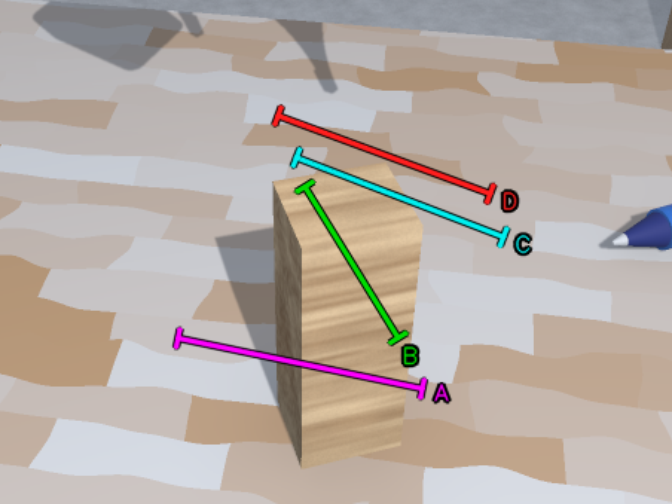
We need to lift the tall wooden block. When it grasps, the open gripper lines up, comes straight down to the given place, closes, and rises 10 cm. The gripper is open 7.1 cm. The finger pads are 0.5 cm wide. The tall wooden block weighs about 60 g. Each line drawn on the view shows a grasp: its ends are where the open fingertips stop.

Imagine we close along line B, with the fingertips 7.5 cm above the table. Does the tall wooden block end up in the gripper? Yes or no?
Yes
